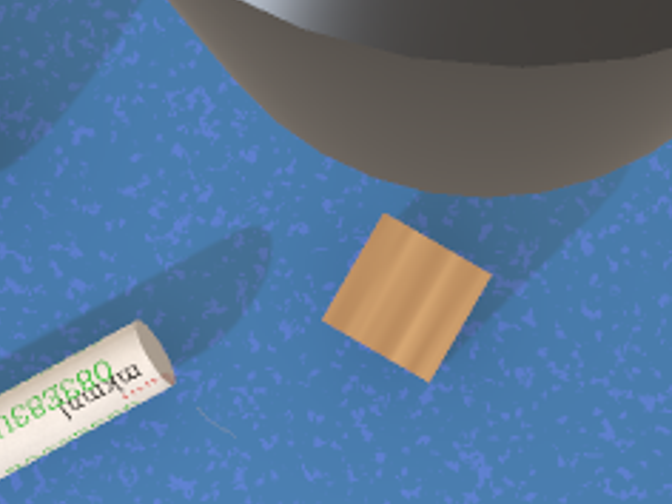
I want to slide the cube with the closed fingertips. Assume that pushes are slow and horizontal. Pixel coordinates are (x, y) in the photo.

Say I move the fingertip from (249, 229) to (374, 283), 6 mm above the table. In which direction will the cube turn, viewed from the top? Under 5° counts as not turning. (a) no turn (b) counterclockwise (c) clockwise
a
